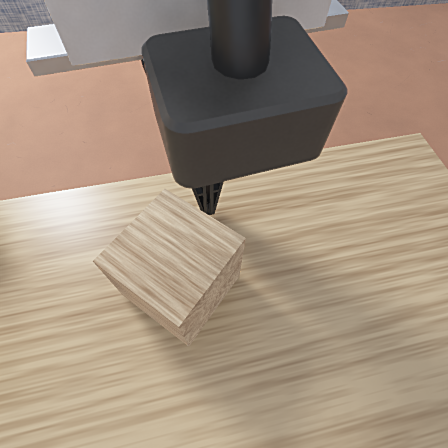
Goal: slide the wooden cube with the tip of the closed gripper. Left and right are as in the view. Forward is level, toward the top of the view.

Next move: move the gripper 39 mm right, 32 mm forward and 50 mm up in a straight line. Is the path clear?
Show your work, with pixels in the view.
Path of the gripper's tip: (206, 207) to (267, 119)
Height above the table: 10 mm to 60 mm
Nothing is in the way.
Answer: Yes
